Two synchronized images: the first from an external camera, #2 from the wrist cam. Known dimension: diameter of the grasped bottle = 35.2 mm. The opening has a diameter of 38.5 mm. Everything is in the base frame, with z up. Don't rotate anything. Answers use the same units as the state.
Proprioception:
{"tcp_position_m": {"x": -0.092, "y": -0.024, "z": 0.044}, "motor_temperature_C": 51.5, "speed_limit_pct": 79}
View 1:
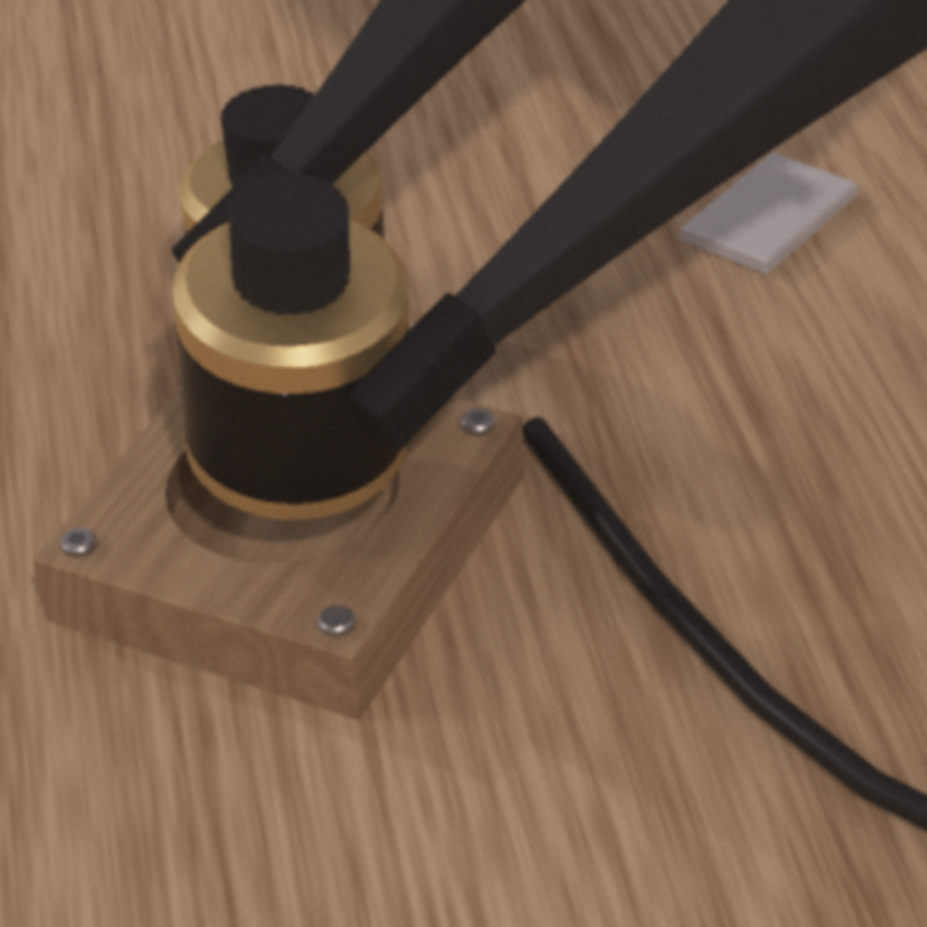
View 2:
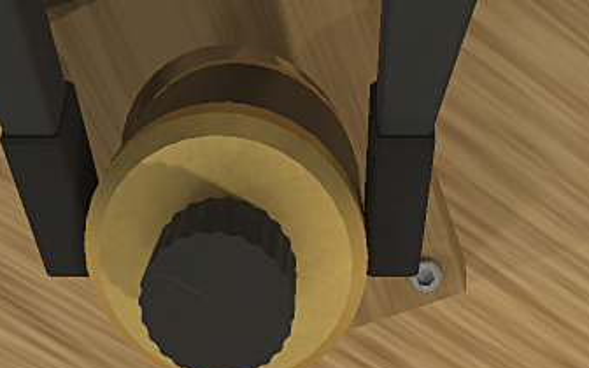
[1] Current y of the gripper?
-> -0.024
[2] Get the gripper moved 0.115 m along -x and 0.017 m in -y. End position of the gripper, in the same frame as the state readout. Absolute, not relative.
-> {"x": -0.207, "y": -0.041, "z": 0.044}
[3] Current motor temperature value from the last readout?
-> 51.5 C
